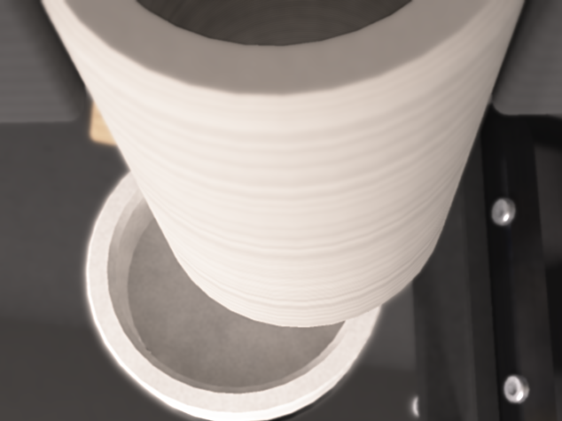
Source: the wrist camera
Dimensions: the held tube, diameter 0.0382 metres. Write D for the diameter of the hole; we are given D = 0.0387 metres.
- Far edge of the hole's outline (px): (232, 151)
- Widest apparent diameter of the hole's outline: 244 px
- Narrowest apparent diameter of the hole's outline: 234 px
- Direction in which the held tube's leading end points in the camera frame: [0.06, 0.27, 0.96]
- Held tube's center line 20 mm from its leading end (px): (296, 109)
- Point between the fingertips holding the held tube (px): (287, 61)
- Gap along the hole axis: 21.5 mm
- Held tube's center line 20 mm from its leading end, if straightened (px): (307, 120)
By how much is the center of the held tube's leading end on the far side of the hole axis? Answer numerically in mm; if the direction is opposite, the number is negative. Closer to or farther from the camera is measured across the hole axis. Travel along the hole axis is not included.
3.8
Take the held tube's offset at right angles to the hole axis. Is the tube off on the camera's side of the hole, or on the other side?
the other side
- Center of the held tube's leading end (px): (302, 188)
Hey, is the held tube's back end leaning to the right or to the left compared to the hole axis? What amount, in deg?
3 degrees left
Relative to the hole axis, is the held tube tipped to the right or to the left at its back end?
Left
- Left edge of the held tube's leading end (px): (160, 198)
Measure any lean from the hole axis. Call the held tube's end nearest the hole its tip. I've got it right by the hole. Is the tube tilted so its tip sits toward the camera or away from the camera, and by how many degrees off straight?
Tip toward the camera, 4°
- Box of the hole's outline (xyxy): [115, 151, 358, 385]
